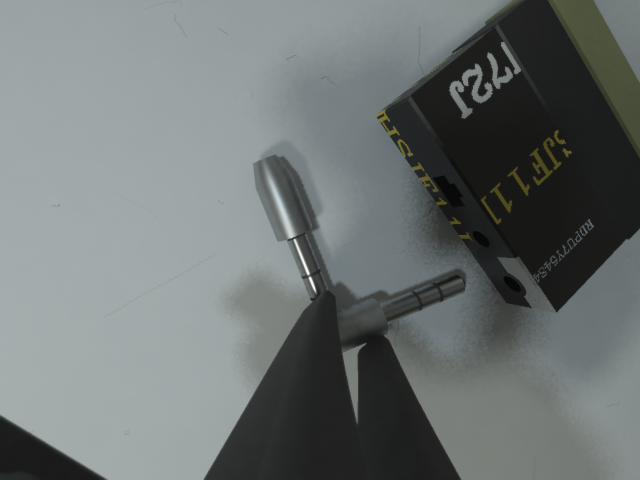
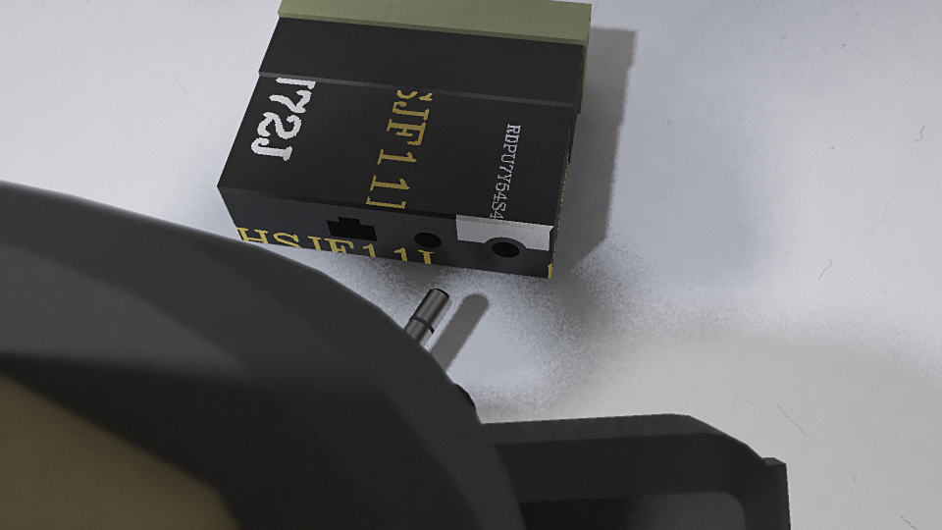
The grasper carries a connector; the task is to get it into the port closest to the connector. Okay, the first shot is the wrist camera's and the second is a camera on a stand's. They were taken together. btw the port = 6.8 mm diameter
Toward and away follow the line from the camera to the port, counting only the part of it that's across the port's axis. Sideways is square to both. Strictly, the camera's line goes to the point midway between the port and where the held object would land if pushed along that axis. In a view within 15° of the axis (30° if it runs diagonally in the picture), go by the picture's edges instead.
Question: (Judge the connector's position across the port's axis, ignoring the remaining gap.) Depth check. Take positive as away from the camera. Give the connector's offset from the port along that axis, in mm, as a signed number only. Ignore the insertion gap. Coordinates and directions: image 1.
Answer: +2.9
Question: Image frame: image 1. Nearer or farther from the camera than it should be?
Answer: farther
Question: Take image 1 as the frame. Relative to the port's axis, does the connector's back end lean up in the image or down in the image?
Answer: up
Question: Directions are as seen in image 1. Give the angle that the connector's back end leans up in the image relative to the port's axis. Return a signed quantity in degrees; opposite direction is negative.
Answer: 19
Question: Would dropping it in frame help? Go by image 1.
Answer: No
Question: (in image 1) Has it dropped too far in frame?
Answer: Yes
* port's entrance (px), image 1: x=481, y=239
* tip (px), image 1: x=461, y=282
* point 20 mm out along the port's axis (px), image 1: x=438, y=279
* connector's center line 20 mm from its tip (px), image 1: x=407, y=304
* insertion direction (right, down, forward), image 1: [0.74, -0.63, 0.23]
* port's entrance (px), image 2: x=428, y=240
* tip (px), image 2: x=442, y=294
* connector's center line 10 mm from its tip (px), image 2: x=420, y=327
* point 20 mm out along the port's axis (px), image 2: x=411, y=311
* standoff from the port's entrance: 14.3 mm
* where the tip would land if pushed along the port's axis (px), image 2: x=453, y=243
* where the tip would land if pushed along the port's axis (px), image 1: x=491, y=254
